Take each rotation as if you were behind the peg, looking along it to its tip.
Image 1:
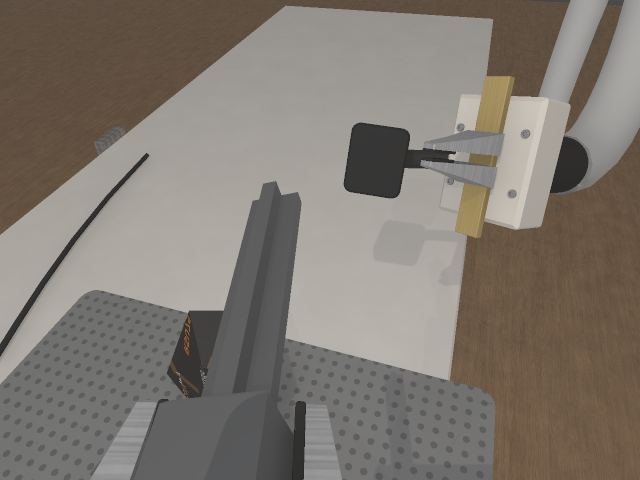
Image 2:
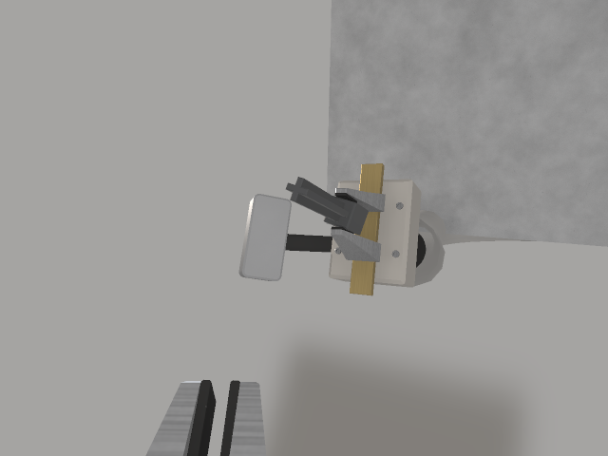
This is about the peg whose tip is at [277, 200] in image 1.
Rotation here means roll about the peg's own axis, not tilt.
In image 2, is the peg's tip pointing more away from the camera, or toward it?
toward

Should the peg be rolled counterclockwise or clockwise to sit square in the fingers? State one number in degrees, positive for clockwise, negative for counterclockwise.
16

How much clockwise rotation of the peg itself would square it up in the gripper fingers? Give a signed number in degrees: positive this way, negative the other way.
16
